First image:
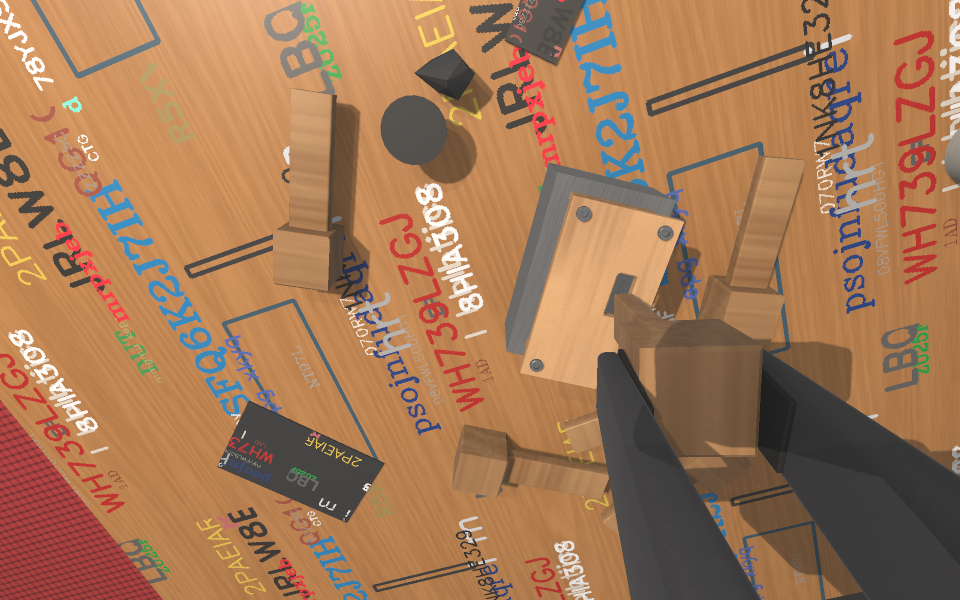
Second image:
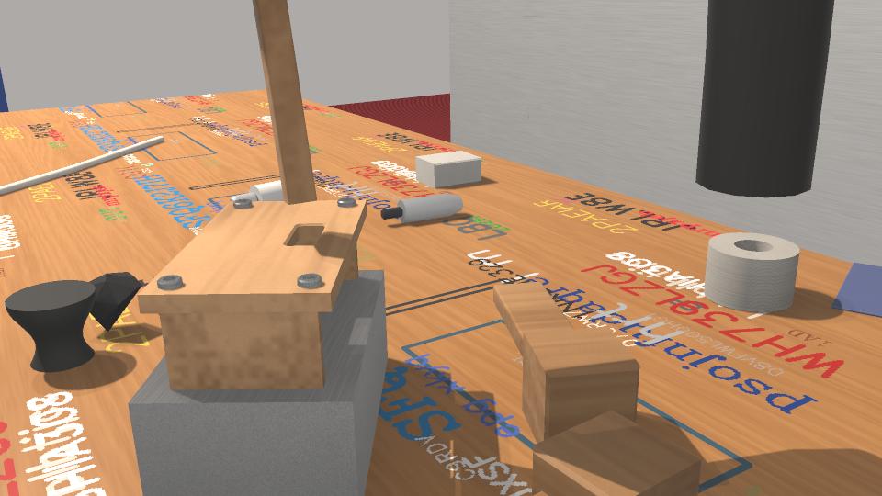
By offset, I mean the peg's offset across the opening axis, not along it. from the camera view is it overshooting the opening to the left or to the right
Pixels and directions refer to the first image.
to the left

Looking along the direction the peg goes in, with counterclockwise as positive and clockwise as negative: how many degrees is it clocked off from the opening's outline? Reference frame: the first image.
17°

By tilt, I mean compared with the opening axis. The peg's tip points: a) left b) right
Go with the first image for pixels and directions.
b

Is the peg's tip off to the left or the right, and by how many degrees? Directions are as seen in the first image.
The right, 4°

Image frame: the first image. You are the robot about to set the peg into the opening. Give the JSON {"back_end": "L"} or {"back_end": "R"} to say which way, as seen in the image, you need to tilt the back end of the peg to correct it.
{"back_end": "R"}

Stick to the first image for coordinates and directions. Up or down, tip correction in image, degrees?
Up 11°

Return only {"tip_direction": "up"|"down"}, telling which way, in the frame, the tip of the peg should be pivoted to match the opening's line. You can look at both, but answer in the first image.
{"tip_direction": "up"}

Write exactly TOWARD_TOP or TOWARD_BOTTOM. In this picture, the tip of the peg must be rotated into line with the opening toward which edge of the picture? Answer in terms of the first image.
TOWARD_TOP

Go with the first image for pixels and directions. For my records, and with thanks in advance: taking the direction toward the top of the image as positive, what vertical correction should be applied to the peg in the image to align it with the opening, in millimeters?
+3.9 mm

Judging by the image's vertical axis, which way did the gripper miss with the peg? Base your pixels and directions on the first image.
Down

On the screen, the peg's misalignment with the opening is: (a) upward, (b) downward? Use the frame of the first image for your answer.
(b) downward
